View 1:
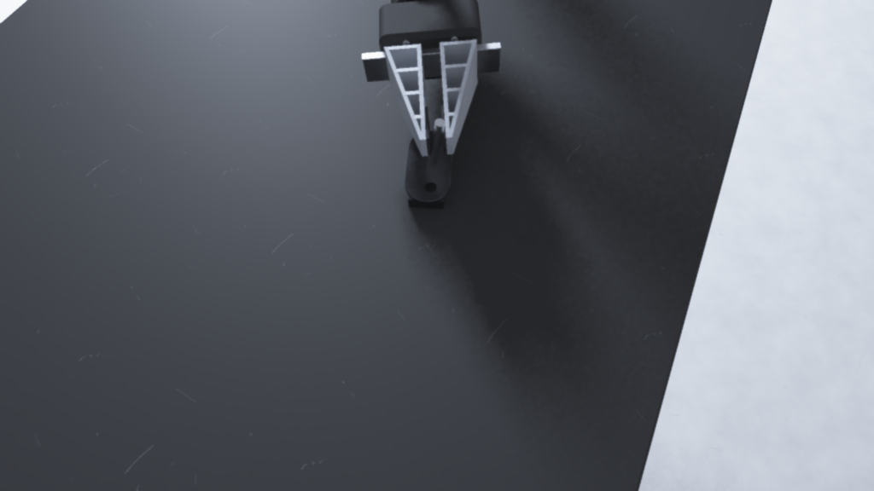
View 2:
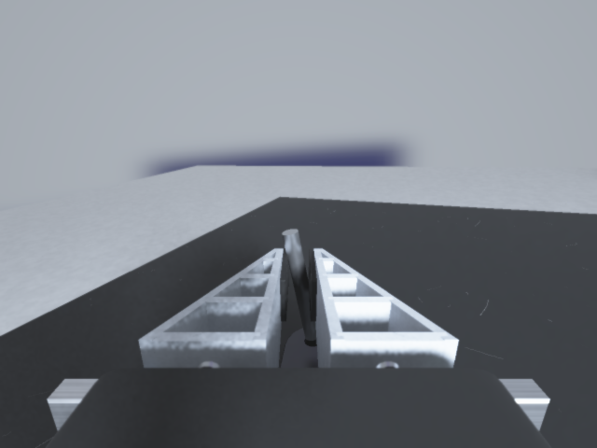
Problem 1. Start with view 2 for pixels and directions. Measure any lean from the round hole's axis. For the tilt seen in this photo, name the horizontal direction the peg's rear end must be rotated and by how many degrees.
Right, 7°
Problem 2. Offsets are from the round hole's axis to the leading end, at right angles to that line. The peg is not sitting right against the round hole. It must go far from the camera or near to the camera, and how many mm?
Far from the camera, by 7 mm.
